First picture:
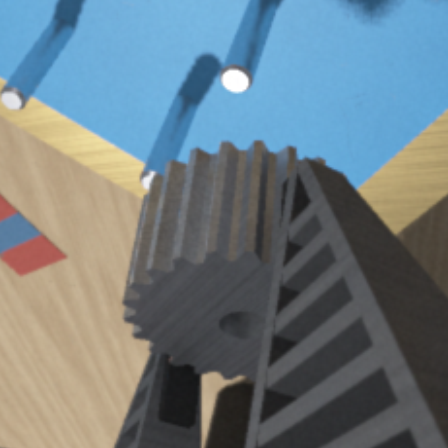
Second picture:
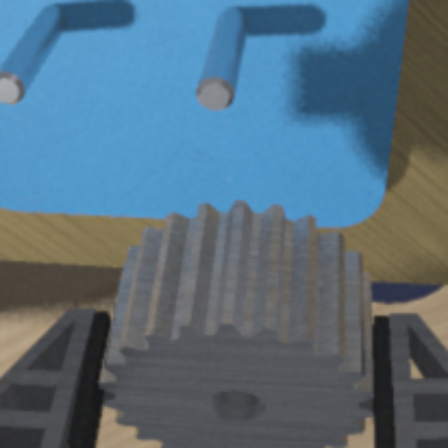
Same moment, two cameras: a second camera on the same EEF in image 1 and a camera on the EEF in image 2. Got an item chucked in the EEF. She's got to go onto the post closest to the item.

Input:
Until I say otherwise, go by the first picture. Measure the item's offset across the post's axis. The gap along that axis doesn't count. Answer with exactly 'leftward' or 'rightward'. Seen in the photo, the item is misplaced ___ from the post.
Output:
rightward
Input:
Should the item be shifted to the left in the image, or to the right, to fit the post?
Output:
It should be shifted to the left.
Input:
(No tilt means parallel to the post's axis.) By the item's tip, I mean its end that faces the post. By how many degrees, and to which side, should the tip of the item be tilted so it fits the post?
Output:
8° to the right
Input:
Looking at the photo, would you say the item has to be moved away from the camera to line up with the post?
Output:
Yes
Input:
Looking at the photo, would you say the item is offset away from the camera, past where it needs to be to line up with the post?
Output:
No
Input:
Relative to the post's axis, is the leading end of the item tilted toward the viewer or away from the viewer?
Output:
toward
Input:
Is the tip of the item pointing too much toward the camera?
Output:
Yes
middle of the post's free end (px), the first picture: (235, 81)
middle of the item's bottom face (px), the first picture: (253, 220)
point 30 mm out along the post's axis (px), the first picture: (199, 182)
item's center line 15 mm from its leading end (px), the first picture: (247, 299)
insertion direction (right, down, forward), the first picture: [0.14, -0.69, 0.71]
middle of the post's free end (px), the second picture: (214, 96)
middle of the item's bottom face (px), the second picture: (246, 288)
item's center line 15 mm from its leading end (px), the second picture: (238, 377)
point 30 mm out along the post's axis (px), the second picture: (190, 198)
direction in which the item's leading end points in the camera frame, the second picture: [0.02, -0.74, 0.67]
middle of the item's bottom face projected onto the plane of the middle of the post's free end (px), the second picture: (265, 136)
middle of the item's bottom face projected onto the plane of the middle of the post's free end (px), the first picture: (291, 73)
